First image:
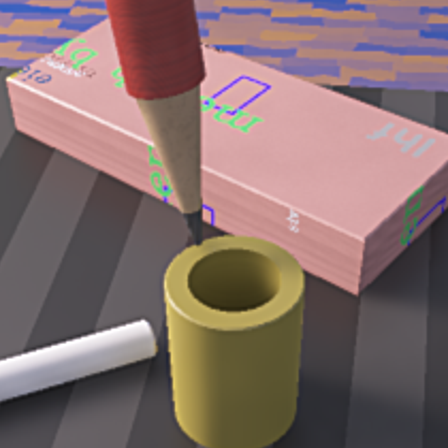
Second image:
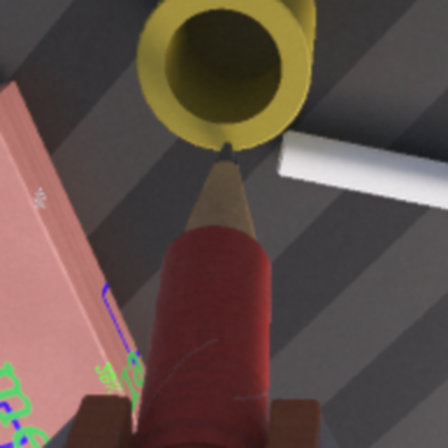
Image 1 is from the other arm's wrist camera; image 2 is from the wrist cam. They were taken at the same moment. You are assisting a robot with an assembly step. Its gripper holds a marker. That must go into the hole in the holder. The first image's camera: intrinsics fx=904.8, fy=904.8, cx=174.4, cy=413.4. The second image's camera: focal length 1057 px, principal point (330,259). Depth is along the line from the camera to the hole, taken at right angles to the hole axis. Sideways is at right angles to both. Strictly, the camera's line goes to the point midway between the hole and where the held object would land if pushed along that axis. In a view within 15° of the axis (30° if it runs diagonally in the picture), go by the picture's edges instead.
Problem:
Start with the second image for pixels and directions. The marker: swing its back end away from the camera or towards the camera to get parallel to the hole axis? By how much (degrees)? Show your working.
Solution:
If it were straight, the marker would be seen about 20° from end-on
It's seen about 30° from end-on
Its back end leans 30 - 20 = 10° away from the camera, so its leading end points towards the camera
Answer: 10° towards
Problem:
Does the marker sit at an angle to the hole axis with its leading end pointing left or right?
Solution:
left
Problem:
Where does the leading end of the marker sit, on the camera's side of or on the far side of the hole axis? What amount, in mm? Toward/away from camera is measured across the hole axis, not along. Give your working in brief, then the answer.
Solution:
The second image: leading end at (227,145), hole at (223,67)
The first image: leading end at (198,244), hole at (234,279)
Let g be the gap along the axis, d the offset away from the second image's camera, and s the offset to the right in the second image
s ≈ 5.0 mm
In the second image it looks 12.4 mm out along the axis: 0.27 g + 0.96 d - 0.05 s = 12.4
In the first image it looks 7.9 mm out along the axis: 0.75 g + 0.65 d - 0.16 s = 7.9
Solving: g = 0.2 mm, d = 13.1 mm
Answer: 13.1 mm to the far side
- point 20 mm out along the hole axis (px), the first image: (234,202)
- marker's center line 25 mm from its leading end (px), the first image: (177,139)
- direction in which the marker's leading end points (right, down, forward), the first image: [0.19, 0.73, 0.66]
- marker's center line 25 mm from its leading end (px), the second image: (220,224)
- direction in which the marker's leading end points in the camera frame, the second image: [-0.04, -0.58, 0.81]
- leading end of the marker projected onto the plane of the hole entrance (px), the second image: (227,145)
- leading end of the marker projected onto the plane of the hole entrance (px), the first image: (198,245)
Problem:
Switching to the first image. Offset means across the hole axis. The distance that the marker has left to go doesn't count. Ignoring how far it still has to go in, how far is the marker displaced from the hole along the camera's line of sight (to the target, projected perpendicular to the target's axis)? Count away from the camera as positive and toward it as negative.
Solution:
+11.7 mm
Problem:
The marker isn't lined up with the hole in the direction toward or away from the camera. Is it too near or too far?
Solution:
Too far
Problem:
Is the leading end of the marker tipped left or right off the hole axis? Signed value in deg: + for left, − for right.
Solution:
-8
